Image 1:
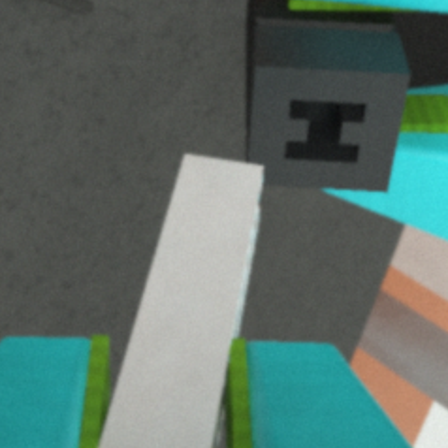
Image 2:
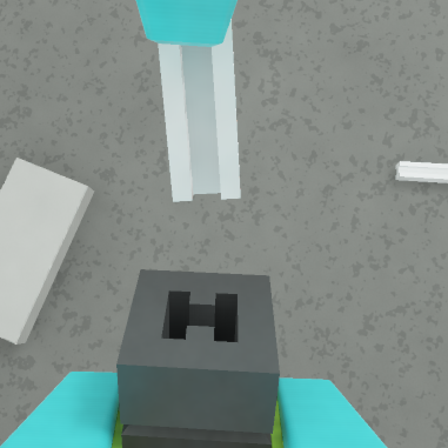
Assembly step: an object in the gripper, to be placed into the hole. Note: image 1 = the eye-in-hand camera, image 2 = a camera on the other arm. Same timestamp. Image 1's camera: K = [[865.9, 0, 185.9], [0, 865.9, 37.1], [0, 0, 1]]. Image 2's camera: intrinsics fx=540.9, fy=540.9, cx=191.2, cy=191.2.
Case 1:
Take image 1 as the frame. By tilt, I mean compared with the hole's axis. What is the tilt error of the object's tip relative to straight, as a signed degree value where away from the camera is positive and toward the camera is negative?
-4.8°

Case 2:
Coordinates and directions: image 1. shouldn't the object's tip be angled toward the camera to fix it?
no

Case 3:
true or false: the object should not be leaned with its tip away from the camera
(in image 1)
false

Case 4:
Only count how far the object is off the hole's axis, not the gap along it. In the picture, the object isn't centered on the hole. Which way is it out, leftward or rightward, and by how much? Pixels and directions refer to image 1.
Leftward, 10.5 mm

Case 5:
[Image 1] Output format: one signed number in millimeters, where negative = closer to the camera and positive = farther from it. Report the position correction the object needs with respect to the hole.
1.3

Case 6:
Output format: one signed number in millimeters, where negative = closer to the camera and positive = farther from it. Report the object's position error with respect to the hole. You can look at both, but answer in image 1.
-1.3

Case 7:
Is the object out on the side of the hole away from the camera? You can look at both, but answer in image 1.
No

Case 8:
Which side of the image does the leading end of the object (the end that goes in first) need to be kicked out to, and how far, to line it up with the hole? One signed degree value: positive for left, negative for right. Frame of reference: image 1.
8.8°
